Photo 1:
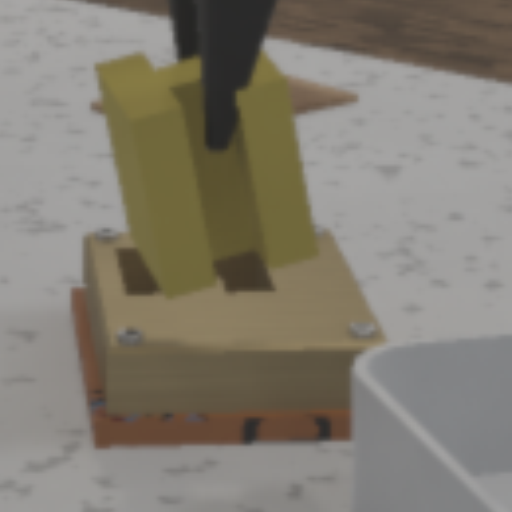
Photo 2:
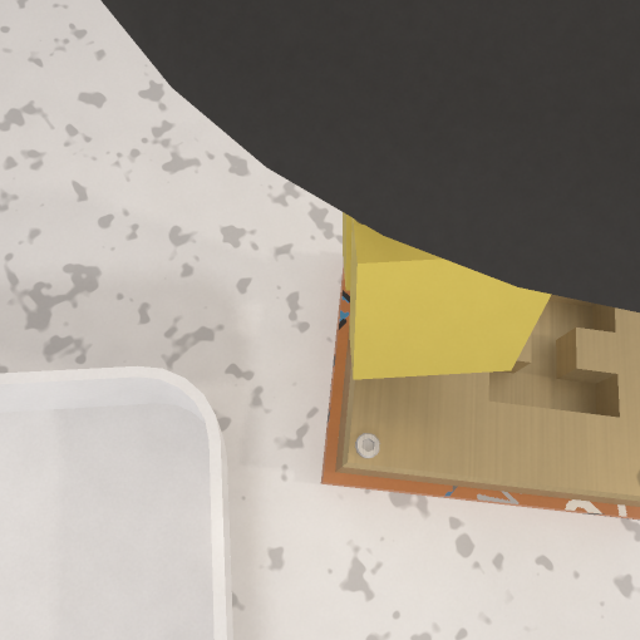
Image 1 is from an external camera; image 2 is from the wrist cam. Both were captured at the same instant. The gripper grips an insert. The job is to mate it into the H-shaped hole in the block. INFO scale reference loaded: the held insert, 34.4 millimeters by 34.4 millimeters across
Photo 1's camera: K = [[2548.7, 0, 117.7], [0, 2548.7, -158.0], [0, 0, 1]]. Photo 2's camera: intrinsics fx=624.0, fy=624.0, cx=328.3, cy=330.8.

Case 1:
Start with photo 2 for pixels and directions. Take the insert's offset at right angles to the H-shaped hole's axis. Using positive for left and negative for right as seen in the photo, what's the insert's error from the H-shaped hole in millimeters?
+40.4 mm

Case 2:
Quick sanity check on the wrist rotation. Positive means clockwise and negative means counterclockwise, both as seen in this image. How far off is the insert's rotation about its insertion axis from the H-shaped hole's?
-8.4°

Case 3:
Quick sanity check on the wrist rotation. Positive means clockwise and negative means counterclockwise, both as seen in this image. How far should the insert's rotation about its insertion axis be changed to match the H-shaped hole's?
8.4°

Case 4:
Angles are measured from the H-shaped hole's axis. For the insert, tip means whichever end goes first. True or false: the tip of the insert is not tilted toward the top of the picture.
True

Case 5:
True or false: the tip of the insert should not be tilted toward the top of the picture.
False

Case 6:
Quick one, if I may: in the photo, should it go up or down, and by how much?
Down, 1.9 mm

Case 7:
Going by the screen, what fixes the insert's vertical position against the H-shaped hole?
Bring it lower
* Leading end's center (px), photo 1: (222, 245)
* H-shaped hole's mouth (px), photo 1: (193, 269)
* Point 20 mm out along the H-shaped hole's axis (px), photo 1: (193, 187)
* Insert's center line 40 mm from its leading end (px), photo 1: (189, 80)
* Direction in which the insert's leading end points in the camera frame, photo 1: [0.19, 0.94, 0.30]
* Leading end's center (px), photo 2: (421, 308)
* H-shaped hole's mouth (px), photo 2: (553, 344)
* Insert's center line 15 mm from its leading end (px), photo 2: (429, 270)
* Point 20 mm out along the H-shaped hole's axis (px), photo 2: (592, 320)
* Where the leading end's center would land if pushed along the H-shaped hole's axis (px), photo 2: (403, 332)
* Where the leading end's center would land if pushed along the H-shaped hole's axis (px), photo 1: (221, 326)
